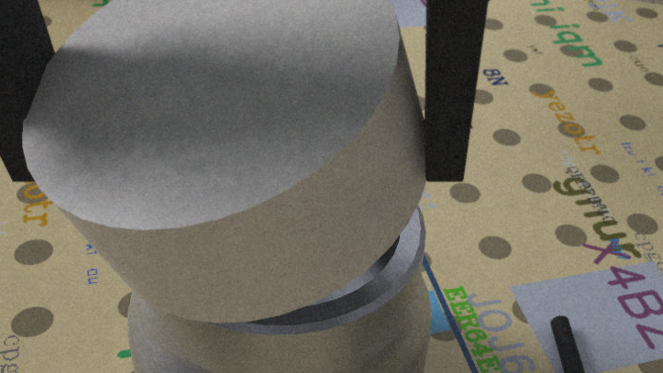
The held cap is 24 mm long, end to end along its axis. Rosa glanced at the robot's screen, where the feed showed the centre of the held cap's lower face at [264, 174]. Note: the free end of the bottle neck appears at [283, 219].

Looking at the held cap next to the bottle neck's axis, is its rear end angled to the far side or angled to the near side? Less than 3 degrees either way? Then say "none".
near side

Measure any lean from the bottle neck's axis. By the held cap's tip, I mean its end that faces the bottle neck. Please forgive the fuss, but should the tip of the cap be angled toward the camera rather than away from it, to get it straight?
Yes

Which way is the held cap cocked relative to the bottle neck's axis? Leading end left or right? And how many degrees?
right, 18 degrees

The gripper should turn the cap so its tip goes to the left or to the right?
So the tip goes to the left.

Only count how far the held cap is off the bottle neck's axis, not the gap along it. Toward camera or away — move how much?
0.7 mm away from the camera.

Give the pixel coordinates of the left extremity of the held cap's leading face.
[106, 209]

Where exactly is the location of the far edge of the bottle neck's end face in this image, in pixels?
[281, 136]

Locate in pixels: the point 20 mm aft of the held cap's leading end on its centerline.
[219, 90]

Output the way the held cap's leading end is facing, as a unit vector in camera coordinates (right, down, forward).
[0.19, 0.59, 0.78]

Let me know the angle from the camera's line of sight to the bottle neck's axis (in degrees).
47 degrees

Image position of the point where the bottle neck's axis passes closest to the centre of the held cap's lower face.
[283, 171]

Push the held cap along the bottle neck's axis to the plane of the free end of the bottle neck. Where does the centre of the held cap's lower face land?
[265, 222]
